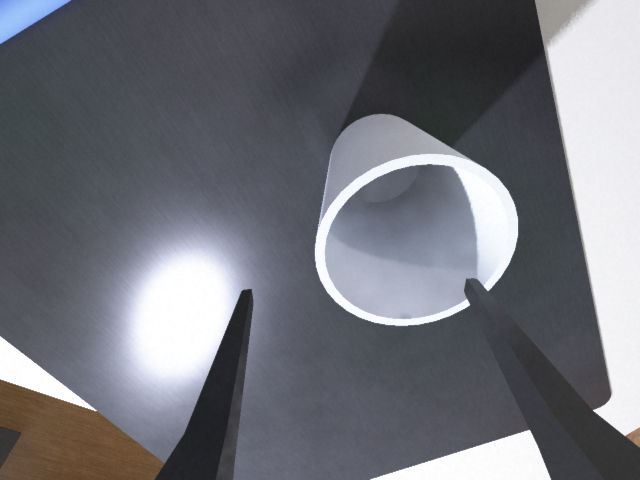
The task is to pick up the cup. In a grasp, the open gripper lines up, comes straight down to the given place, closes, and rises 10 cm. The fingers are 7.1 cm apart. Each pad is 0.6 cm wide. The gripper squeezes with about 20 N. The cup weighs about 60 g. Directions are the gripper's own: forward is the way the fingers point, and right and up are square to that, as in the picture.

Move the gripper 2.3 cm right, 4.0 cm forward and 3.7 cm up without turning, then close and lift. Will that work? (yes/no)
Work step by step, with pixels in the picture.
Open fingertips: (313, 143) and (505, 135)
Their height above the table: 6.7 cm
Way in: clear.
The fingers overlap it by 2.2 cm from their tips.
They meet a corner or a slope.
That's too steep for friction to hold.
Answer: no

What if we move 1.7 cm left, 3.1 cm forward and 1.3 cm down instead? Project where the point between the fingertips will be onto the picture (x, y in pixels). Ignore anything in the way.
(308, 270)

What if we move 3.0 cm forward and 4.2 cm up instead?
(351, 139)
